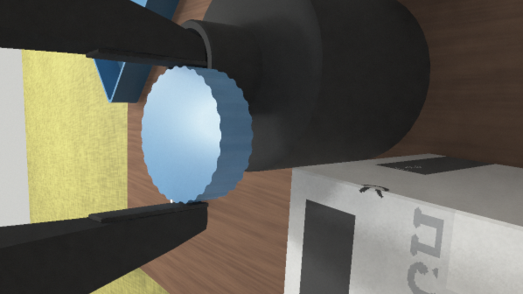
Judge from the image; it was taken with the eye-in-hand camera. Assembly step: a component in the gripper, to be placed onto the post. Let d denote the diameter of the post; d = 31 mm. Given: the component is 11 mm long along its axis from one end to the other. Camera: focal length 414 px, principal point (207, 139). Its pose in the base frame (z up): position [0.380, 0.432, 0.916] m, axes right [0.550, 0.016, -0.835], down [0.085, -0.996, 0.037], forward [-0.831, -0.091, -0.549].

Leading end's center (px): (206, 134)
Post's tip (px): (186, 67)
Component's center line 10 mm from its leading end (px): (179, 134)
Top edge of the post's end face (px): (187, 21)
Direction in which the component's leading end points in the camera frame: [0.77, -0.02, 0.64]
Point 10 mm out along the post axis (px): (159, 65)
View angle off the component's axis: 50.6 degrees
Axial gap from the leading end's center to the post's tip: 3 mm
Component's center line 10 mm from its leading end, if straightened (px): (177, 135)
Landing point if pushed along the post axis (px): (215, 134)

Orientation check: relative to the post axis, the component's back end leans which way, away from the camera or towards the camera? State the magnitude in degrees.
Towards, 6.0 degrees

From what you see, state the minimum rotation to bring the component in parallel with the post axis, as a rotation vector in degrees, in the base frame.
[2, -6, 0]

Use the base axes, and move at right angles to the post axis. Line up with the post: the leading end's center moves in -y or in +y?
+y

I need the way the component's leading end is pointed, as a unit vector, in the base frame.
[-0.11, -0.03, -0.99]

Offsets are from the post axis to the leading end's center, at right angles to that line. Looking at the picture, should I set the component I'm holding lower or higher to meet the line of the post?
higher

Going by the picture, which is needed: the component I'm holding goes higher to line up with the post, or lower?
higher

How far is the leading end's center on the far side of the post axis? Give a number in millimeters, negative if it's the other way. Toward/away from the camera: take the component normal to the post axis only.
-17

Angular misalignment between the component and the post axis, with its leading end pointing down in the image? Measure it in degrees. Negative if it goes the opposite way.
1.6
